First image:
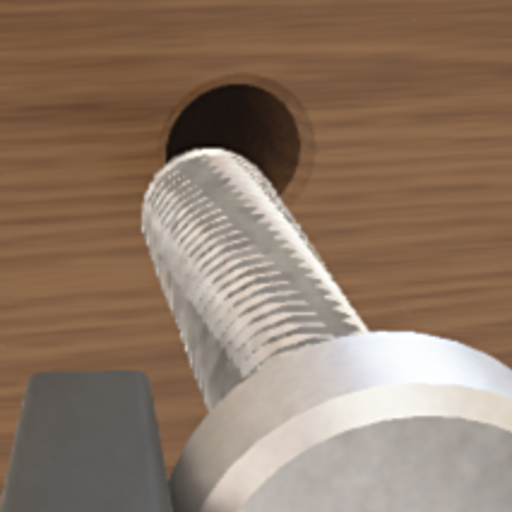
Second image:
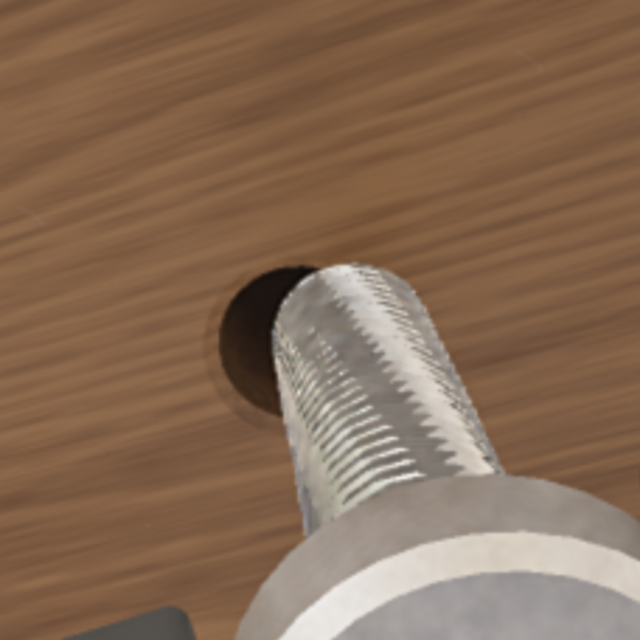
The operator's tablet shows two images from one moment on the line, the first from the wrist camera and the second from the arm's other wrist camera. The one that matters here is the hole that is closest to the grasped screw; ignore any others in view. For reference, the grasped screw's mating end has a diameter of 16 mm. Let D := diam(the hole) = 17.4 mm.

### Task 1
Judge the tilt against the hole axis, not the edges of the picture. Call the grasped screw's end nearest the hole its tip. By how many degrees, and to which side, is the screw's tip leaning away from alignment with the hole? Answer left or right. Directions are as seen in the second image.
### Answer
5 degrees, left

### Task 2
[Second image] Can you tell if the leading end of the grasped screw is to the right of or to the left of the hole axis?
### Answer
right

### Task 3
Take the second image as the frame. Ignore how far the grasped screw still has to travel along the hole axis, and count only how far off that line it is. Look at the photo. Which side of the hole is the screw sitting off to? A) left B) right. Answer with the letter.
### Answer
B

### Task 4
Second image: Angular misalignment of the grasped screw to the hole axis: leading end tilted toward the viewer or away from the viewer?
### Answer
away

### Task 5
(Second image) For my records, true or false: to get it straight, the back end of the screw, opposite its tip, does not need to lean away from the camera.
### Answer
False

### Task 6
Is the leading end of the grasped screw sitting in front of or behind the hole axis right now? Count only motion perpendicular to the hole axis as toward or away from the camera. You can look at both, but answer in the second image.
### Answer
in front

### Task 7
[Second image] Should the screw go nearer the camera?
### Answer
No
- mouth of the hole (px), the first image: x=236, y=154
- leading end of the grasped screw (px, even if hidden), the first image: x=206, y=211
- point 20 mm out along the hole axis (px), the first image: x=280, y=194
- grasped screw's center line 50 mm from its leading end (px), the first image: x=281, y=358
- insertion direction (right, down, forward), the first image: [-0.12, -0.32, 0.94]
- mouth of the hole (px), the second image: x=297, y=347
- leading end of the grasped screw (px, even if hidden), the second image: x=349, y=336
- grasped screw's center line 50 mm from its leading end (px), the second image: x=405, y=507
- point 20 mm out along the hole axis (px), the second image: x=290, y=408
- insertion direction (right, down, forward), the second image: [0.16, -0.37, 0.92]
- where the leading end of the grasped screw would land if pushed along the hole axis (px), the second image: x=350, y=300
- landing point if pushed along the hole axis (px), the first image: x=182, y=184

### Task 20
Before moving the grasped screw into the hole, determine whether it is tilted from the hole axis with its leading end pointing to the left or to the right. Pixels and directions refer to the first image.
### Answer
right

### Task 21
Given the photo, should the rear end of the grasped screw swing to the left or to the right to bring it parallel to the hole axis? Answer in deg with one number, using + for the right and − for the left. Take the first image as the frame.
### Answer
6

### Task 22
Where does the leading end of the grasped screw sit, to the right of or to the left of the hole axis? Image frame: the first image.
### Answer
left

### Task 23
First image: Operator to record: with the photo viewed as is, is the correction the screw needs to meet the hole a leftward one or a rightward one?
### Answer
Rightward

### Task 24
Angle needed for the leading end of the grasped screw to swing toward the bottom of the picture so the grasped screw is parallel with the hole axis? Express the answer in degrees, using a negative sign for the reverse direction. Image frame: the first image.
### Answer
0
